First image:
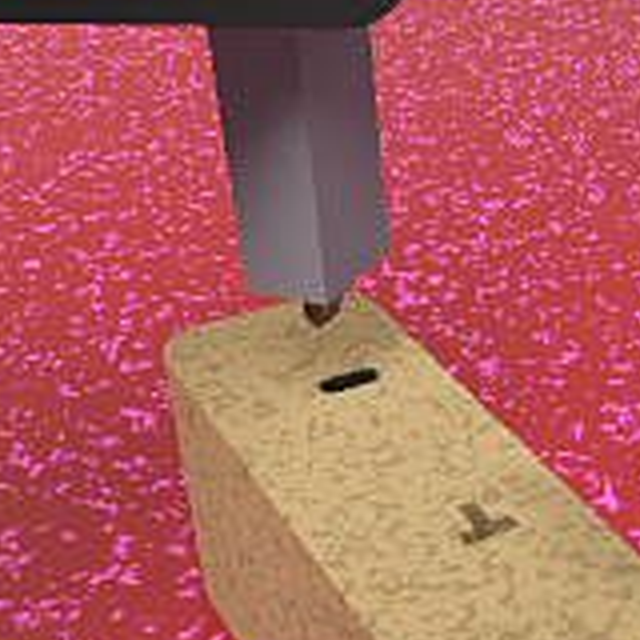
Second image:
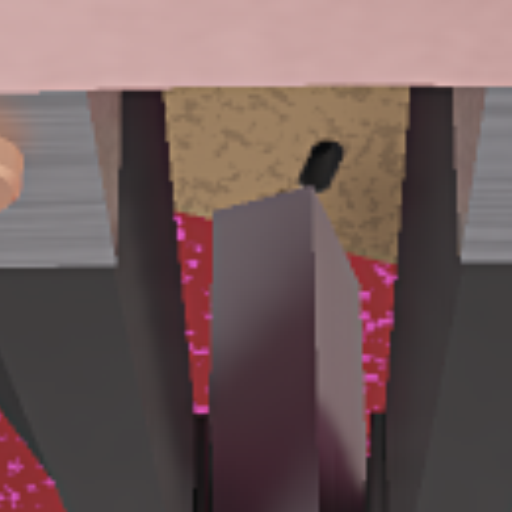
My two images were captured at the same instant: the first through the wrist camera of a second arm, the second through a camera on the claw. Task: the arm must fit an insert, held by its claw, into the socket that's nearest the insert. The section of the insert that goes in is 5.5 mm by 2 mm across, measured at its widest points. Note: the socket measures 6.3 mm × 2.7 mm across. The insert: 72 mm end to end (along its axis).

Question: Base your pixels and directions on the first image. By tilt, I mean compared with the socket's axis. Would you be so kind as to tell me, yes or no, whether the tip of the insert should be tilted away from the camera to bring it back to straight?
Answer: Yes

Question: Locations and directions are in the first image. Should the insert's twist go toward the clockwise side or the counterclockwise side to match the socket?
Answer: clockwise

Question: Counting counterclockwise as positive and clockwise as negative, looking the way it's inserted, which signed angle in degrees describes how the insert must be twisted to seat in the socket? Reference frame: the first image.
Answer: -37°

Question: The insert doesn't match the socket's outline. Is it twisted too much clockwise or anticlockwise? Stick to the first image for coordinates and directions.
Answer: anticlockwise

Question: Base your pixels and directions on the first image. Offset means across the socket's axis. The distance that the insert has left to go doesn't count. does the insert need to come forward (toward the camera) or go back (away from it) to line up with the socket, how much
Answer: back, 4.9 mm

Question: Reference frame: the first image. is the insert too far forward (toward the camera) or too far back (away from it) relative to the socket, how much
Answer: too far forward, 4.9 mm

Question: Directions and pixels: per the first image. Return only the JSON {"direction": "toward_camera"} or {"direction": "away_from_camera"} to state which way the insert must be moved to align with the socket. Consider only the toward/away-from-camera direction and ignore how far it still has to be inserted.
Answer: {"direction": "away_from_camera"}

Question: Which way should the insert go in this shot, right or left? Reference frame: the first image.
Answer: It should go right.

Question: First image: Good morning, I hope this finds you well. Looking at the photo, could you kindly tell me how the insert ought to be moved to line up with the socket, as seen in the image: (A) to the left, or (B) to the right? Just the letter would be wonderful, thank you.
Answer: B
